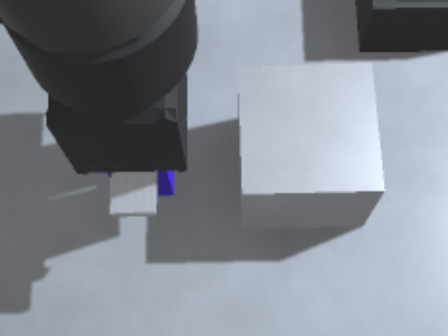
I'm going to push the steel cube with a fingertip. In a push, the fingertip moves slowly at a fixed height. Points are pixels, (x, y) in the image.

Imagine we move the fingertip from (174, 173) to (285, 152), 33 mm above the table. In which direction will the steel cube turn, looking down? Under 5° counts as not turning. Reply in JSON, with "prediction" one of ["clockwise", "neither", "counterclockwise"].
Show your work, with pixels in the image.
In the image, it goes mostly right.
The center of mass is at (303, 150).
The push's line passes through the center of mass.
Pushing right, through the center of mass, slides it with almost no turn.
Answer: {"prediction": "neither"}
